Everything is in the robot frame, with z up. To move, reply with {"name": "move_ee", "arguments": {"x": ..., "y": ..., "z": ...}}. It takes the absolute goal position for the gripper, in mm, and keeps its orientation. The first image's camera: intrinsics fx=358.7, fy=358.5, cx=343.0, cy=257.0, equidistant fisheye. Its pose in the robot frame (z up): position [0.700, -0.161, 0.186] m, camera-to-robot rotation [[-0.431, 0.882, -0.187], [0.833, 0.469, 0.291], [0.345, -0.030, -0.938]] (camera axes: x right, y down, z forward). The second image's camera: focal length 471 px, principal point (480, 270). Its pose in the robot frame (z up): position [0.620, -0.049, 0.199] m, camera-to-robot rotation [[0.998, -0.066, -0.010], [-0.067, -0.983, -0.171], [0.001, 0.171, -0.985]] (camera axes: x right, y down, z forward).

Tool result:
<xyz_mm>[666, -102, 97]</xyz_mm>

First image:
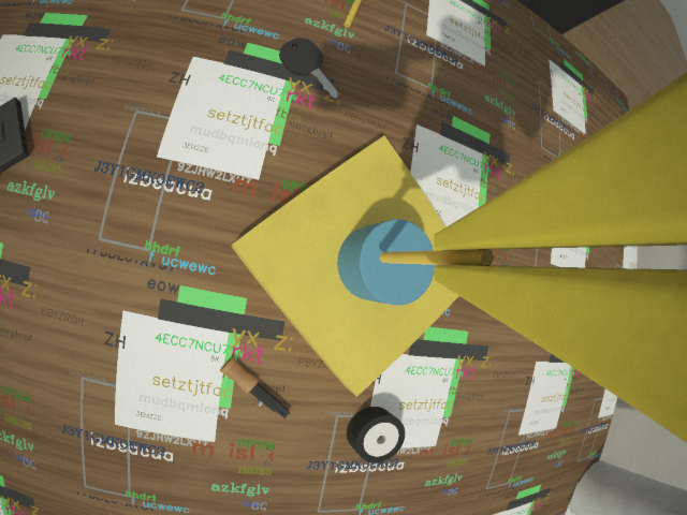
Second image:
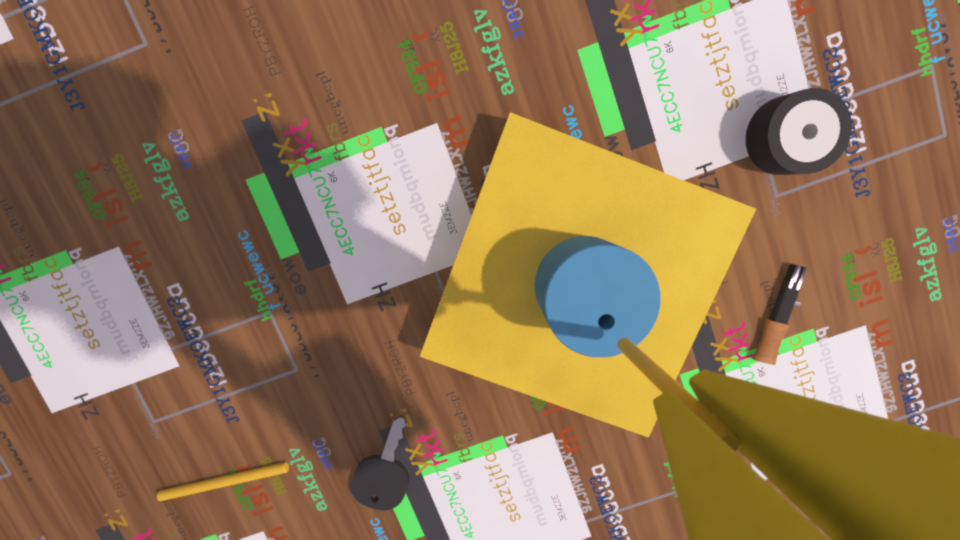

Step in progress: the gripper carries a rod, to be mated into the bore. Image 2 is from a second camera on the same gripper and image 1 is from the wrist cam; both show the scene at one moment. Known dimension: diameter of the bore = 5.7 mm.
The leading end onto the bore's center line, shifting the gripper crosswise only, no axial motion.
{"name": "move_ee", "arguments": {"x": 663, "y": -97, "z": 97}}

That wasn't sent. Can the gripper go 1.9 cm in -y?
{"name": "move_ee", "arguments": {"x": 666, "y": -121, "z": 97}}
